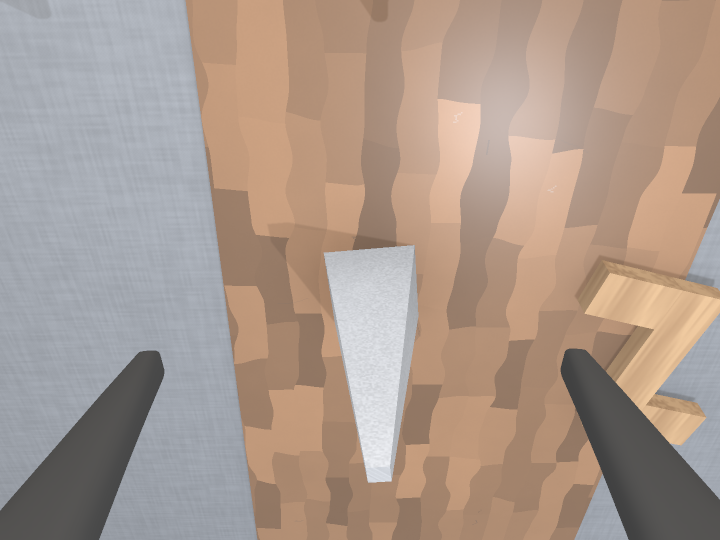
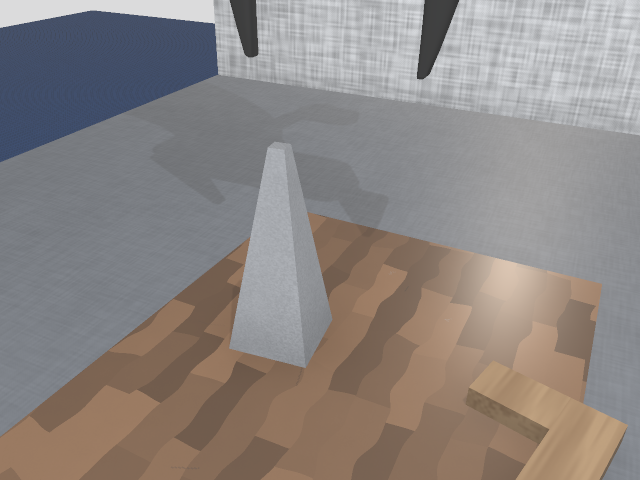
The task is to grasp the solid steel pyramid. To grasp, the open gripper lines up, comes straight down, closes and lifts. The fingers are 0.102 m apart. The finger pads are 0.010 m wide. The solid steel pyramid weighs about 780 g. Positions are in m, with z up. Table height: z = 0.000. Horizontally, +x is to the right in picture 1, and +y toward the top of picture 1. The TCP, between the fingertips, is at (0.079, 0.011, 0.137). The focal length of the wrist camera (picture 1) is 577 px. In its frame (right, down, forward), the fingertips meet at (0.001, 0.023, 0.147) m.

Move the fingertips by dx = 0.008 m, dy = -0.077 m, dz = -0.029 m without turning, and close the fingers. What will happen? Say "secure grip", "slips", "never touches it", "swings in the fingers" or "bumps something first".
secure grip

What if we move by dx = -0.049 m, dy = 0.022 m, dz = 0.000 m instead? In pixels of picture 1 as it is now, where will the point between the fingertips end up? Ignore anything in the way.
(152, 291)

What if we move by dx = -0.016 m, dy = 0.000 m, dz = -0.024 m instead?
(307, 302)

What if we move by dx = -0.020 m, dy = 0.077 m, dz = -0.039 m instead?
(279, 6)

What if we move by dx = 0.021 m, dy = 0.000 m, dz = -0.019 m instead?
(435, 315)

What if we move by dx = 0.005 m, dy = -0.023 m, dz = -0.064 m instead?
(373, 287)

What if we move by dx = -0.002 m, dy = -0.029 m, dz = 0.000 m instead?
(356, 437)

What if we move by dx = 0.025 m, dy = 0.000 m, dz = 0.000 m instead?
(462, 361)
